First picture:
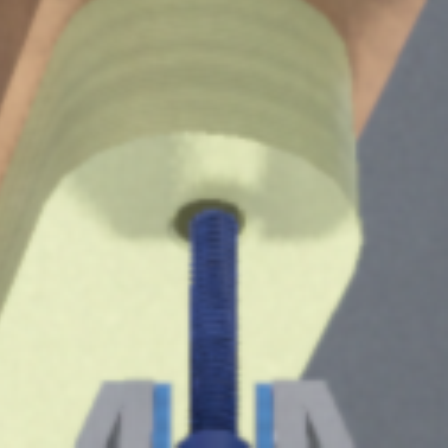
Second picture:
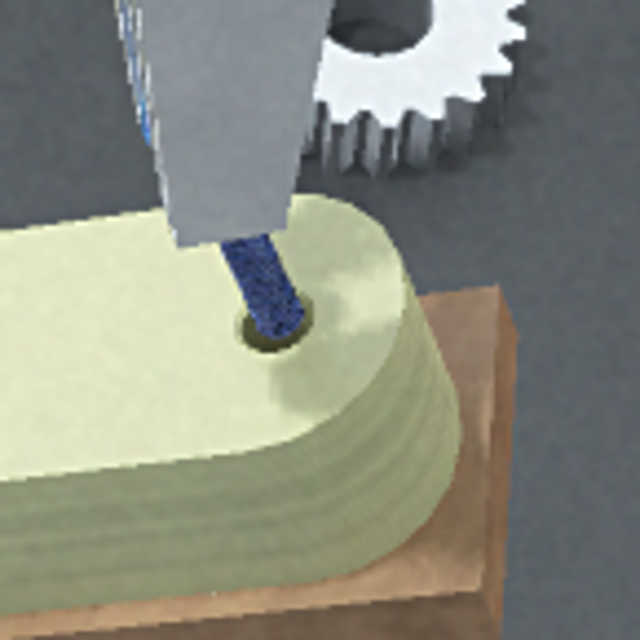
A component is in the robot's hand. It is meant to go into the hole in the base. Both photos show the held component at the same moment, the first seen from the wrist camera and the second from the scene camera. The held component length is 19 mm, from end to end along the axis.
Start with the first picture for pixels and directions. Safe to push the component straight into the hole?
Yes. It's lined up and straight, so push it straight in.
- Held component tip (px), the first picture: (214, 225)
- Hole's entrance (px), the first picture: (209, 227)
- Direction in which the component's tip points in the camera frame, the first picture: [0.00, -0.58, 0.82]
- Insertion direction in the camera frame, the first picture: [0.00, -0.57, 0.82]
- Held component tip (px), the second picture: (281, 319)
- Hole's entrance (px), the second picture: (274, 320)
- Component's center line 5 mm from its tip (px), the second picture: (256, 268)
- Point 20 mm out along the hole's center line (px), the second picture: (173, 103)
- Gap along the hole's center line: 0.2 mm
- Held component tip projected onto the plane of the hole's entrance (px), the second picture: (281, 321)
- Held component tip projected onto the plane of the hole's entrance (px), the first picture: (214, 223)
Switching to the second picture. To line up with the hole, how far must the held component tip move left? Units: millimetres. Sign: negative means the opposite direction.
+0.4
